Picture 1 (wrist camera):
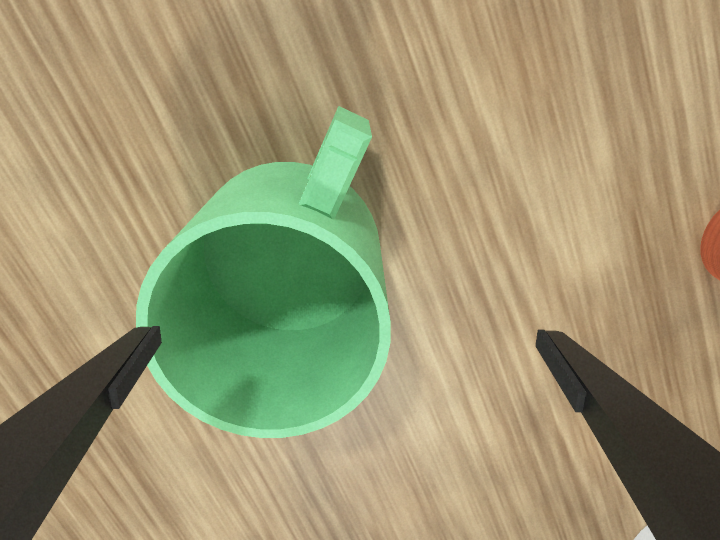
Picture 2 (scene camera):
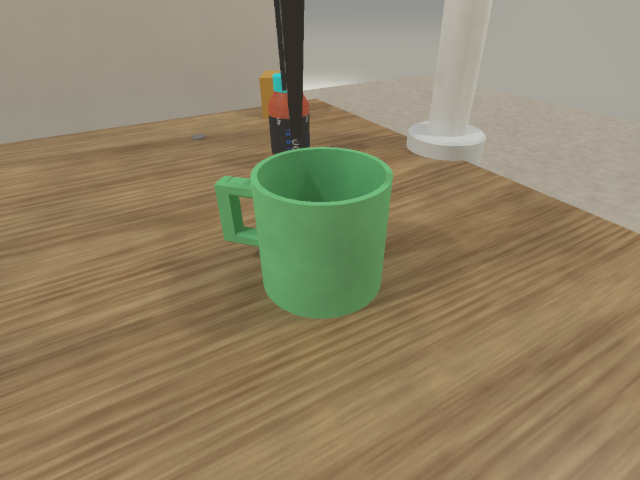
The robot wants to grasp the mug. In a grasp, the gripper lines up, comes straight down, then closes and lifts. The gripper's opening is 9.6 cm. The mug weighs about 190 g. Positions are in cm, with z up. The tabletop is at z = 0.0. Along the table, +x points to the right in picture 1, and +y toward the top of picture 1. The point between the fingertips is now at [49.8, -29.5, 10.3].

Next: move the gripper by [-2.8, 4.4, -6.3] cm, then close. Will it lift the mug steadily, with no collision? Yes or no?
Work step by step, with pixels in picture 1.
Open fingertips: [120, 125] and [411, 129]
Their height above the table: 4.0 cm
Way in: clear.
The fingers overlap it by 2.3 cm from their tips.
Width at the pads: 1.2 cm
Once gripped, the pads press on it head-on.
Weight: about 190 g
Center of mass: [286, 267], 5.7 cm horizontally from the middle of where it's gripped
The pads can hold that.
Answer: Yes

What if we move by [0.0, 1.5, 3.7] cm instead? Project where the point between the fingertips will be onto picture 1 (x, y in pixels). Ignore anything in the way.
[348, 355]

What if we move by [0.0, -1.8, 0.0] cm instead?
[350, 396]

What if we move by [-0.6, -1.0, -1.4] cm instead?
[329, 344]

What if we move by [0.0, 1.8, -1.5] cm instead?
[348, 249]
